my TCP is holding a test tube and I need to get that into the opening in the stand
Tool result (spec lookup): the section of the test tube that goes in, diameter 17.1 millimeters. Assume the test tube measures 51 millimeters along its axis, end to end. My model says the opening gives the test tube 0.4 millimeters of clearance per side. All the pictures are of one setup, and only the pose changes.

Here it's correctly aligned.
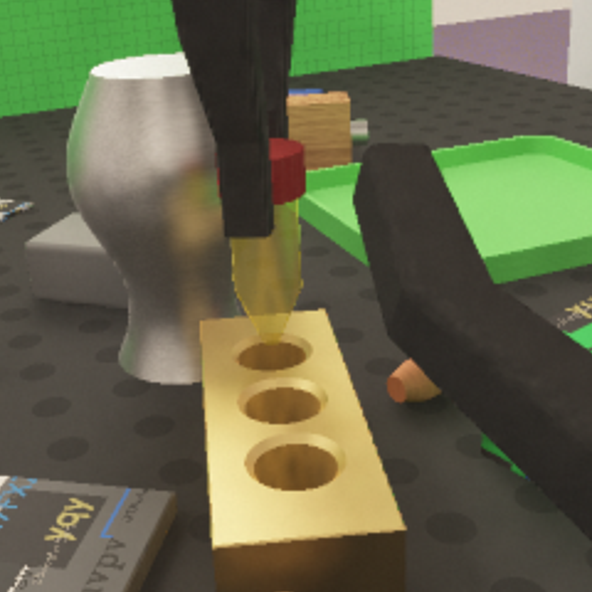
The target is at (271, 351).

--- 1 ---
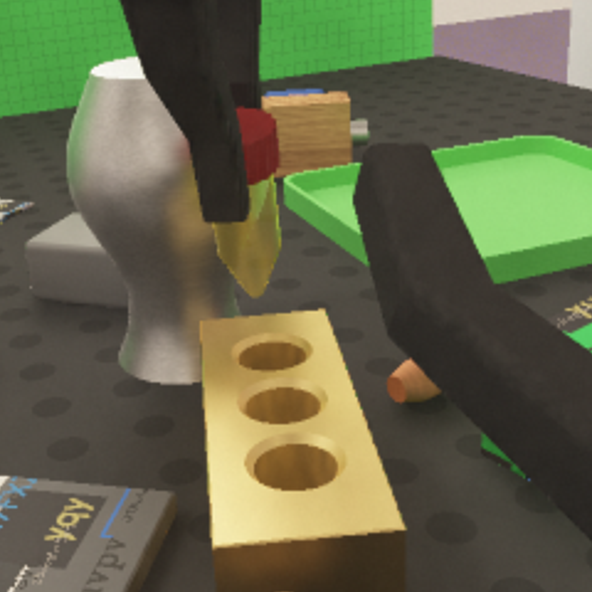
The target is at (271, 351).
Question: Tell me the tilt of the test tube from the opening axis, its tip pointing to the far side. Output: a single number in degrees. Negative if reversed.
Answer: 13
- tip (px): (255, 292)
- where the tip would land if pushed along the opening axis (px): (257, 319)

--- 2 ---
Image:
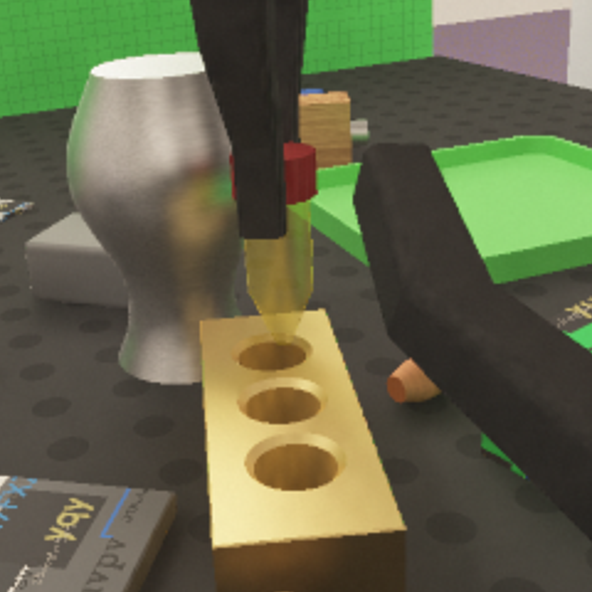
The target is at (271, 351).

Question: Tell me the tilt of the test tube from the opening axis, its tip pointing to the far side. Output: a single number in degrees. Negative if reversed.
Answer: -2
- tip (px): (283, 341)
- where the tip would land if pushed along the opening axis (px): (283, 342)

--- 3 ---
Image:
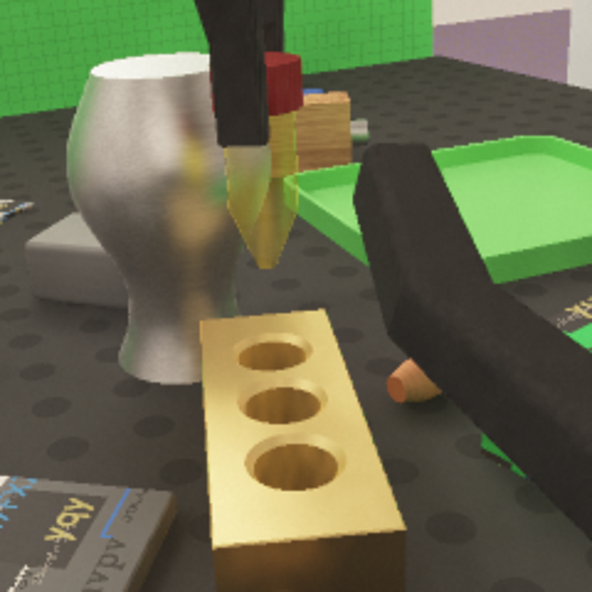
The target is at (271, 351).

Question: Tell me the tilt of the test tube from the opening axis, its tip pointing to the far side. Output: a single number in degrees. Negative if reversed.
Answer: 0
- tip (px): (267, 266)
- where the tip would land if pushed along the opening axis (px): (272, 351)

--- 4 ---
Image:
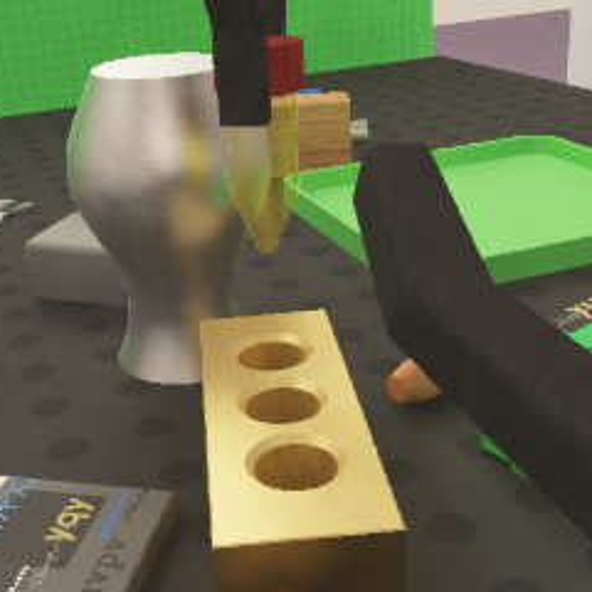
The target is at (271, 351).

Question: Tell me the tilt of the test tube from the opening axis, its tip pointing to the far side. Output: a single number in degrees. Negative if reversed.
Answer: -1
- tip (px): (267, 249)
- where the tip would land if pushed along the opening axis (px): (273, 347)

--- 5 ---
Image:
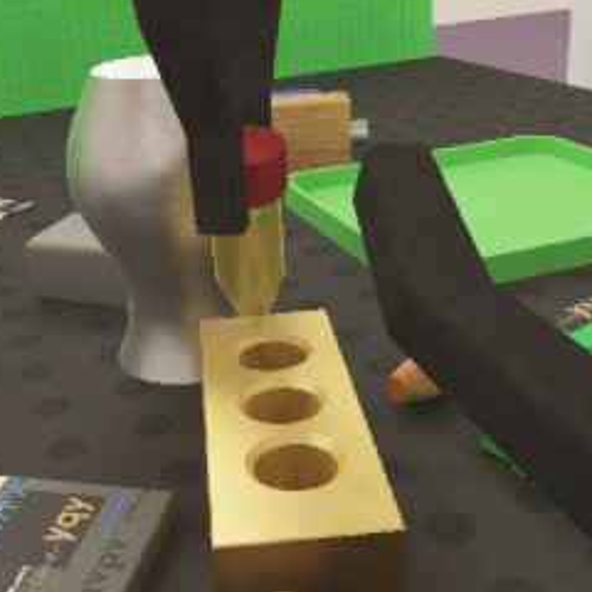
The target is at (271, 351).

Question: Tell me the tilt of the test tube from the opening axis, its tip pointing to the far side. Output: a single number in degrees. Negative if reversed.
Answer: 13
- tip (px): (254, 322)
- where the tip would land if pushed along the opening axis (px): (256, 349)

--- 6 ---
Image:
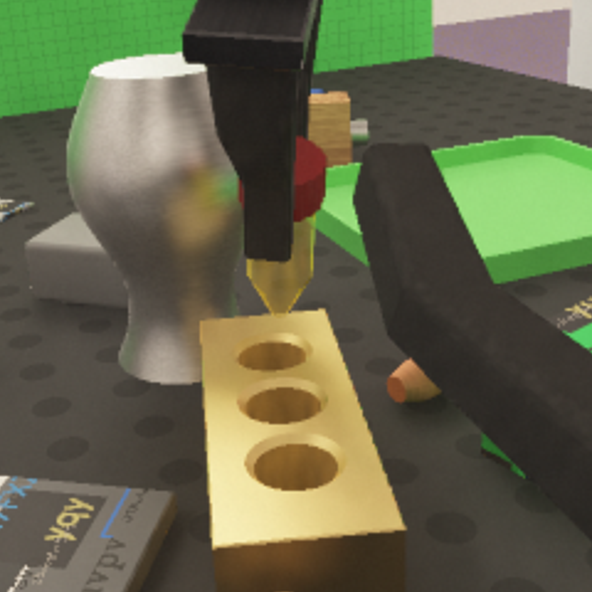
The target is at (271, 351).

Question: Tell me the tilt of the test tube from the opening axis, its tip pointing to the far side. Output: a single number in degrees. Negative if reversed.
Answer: 20
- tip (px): (279, 312)
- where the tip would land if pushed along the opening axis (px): (279, 323)

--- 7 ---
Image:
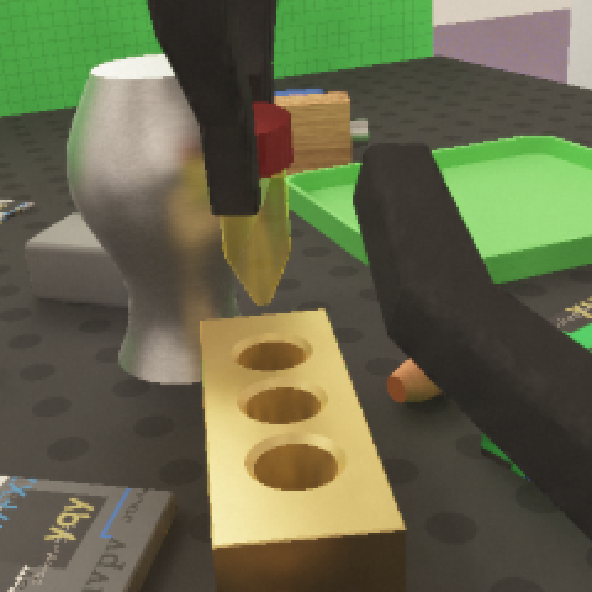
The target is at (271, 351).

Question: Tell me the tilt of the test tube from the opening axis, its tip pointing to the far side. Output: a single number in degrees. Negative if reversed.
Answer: 9
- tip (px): (262, 301)
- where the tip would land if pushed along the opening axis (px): (264, 339)
